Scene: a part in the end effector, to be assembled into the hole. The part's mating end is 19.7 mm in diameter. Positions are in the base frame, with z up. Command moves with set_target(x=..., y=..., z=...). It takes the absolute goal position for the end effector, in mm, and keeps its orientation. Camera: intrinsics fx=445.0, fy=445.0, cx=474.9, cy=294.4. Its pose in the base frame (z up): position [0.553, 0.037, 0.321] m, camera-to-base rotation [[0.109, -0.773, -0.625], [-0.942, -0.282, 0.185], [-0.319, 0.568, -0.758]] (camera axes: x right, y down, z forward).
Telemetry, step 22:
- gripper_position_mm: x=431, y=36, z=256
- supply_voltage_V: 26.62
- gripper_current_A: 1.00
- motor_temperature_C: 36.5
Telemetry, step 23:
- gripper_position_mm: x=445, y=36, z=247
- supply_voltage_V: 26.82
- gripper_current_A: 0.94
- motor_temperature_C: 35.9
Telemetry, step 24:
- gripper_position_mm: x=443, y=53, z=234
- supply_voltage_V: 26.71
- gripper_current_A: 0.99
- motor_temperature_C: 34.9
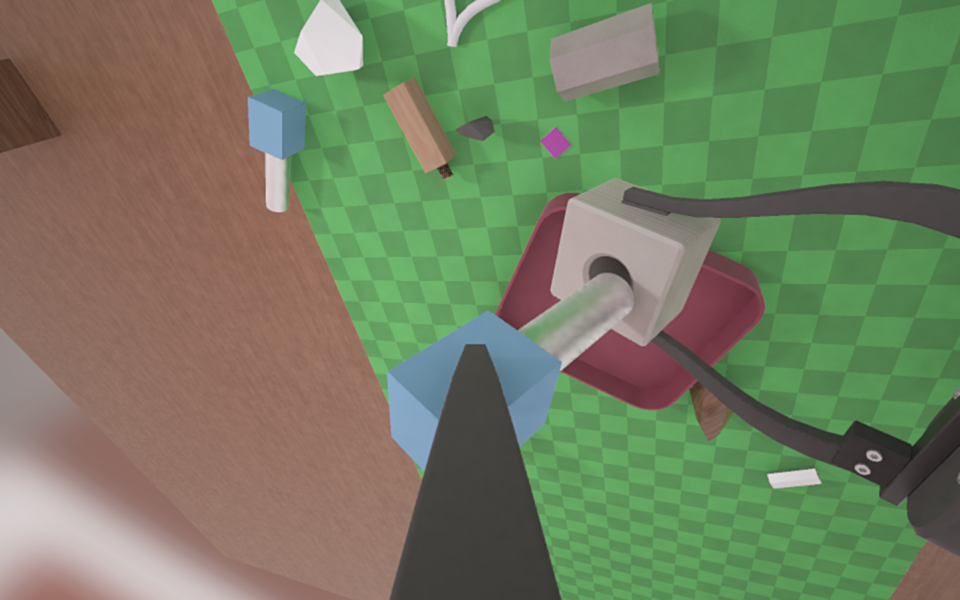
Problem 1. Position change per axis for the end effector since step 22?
x=12, y=17, z=-22

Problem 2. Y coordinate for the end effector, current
53

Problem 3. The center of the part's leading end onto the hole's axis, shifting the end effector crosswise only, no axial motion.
set_target(x=446, y=58, z=232)
